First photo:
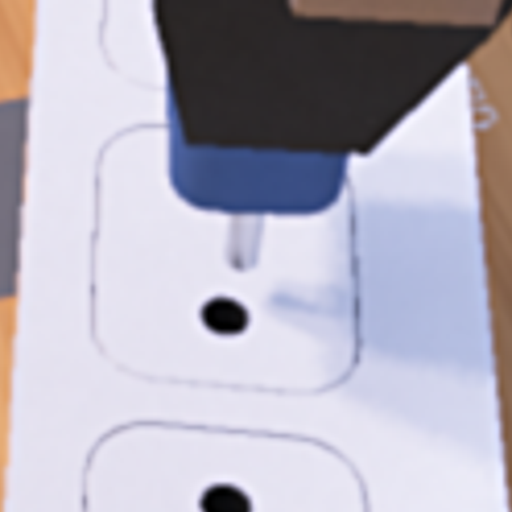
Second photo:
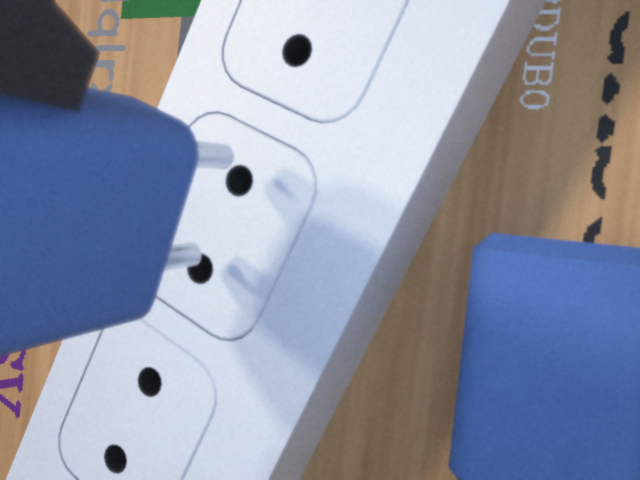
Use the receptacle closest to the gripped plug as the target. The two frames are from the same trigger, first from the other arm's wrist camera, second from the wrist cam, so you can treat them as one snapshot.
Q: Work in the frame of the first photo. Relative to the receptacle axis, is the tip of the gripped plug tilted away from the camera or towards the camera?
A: Away
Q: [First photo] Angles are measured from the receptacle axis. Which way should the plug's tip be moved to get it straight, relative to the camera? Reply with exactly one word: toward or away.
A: toward
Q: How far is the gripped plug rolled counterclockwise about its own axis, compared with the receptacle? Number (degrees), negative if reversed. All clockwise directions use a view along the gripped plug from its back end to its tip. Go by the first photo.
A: 2
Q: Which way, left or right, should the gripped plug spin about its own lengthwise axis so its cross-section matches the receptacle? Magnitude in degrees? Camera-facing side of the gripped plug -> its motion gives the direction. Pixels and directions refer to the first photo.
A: 2 degrees left
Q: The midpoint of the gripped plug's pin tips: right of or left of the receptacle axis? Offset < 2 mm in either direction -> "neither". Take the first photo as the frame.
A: neither
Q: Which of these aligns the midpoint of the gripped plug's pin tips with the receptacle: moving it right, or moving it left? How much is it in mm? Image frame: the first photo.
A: 0.3 mm left
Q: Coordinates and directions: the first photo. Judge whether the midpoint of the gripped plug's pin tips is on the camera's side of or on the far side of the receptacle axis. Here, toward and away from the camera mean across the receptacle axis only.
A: Far side
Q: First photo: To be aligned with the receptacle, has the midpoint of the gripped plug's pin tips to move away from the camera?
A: No
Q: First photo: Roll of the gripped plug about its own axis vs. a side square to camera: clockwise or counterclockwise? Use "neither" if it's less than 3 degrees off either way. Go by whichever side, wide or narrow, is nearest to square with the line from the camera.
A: Counterclockwise
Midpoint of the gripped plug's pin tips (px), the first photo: (238, 190)
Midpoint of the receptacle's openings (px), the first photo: (224, 253)
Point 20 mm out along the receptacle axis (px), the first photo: (243, 147)
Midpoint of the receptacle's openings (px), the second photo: (219, 225)
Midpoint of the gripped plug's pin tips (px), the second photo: (209, 206)
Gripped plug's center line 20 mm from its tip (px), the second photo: (124, 209)
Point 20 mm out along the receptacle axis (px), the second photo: (150, 221)
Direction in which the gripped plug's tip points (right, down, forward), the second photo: [0.46, -0.07, 0.89]
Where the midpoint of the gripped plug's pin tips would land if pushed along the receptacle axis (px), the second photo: (230, 208)
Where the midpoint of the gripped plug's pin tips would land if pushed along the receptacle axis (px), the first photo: (231, 228)
